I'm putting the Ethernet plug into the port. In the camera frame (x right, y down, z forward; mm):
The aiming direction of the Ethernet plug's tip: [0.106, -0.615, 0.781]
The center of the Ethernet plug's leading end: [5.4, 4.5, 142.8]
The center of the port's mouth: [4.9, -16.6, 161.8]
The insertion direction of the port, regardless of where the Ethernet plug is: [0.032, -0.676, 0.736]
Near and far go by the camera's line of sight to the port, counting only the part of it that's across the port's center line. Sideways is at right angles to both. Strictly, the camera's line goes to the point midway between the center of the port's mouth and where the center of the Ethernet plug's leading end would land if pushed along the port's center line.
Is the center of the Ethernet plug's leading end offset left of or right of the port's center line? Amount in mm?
right, 1.4 mm
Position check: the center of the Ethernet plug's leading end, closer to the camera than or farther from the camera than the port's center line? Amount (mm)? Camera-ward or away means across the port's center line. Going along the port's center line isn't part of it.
farther, 2.8 mm
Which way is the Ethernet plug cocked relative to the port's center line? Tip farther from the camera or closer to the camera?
farther
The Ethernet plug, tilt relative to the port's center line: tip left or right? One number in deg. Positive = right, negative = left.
4
